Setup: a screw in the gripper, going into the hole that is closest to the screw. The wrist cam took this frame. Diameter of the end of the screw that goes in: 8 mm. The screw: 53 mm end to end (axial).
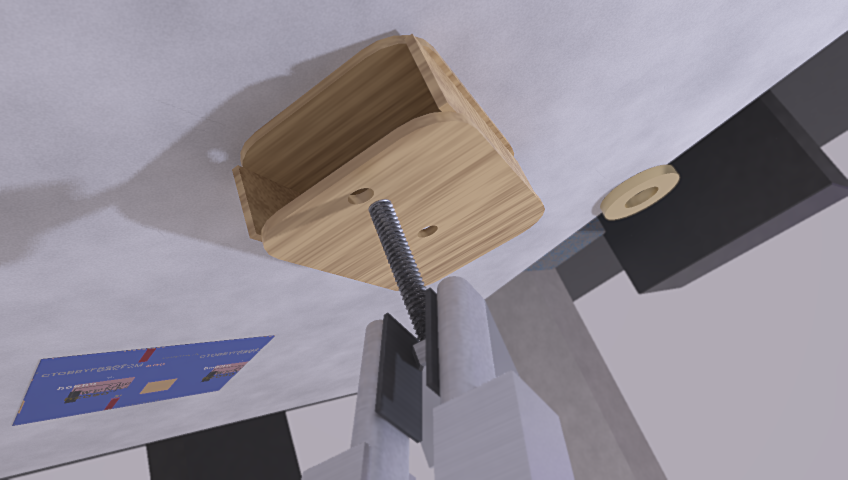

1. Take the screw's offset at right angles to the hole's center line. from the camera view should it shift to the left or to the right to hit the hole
to the left

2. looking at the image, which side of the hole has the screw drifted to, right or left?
right
